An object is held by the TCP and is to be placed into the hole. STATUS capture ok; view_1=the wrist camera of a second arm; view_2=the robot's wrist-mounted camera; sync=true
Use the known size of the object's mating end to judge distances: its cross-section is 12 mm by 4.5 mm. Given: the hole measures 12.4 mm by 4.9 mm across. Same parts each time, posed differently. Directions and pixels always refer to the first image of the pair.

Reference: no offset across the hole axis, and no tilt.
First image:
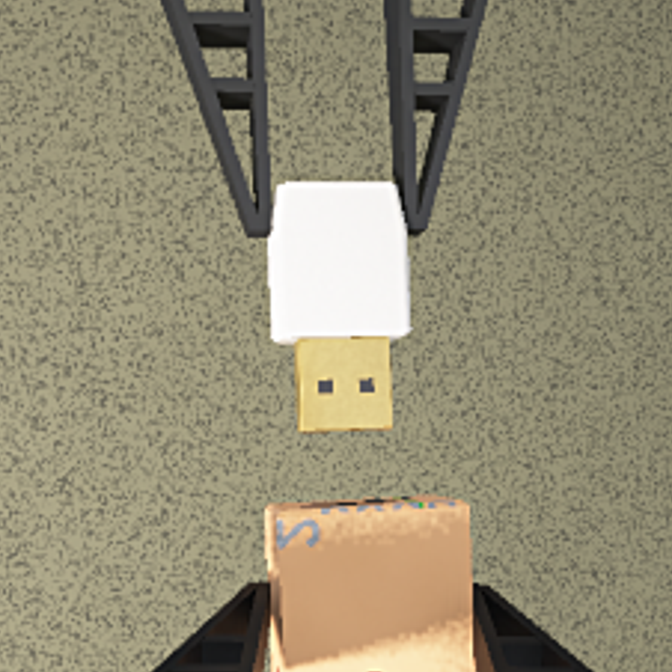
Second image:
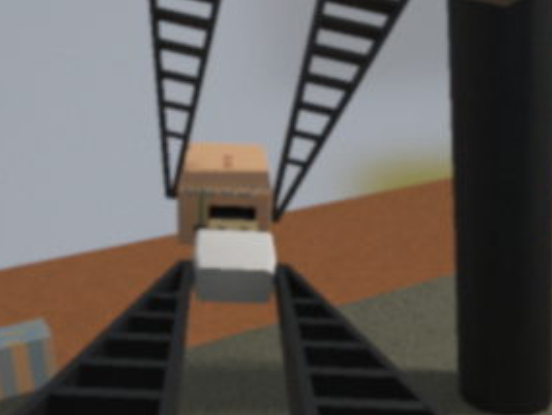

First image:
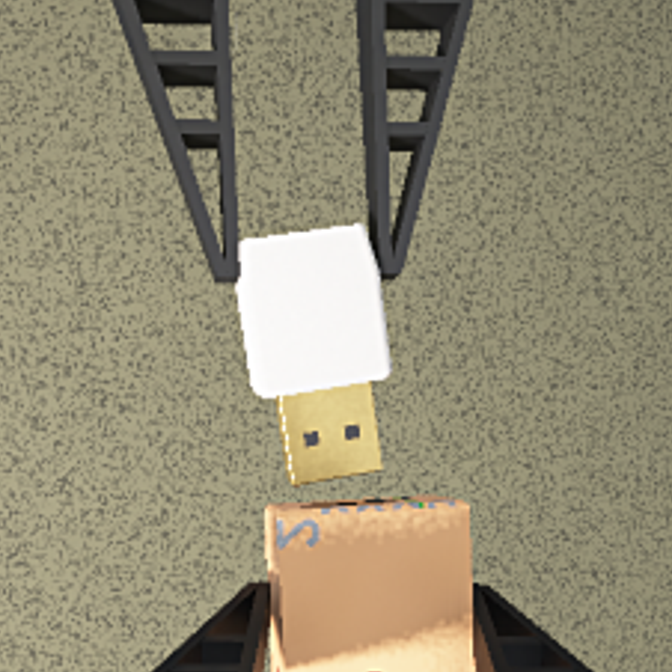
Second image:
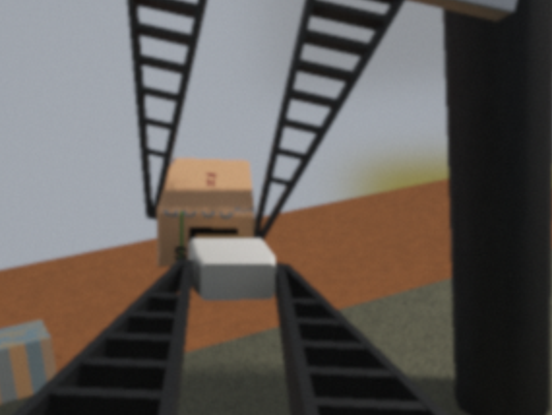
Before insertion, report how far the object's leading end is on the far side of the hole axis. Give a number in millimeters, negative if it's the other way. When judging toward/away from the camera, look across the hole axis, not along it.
-0.1
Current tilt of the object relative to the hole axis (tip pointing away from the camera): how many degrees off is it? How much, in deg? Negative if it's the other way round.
10.0
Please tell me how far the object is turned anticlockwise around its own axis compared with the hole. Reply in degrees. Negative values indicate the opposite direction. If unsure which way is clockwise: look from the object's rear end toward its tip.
0.0
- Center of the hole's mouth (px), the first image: [348, 503]
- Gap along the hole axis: 3.7 mm
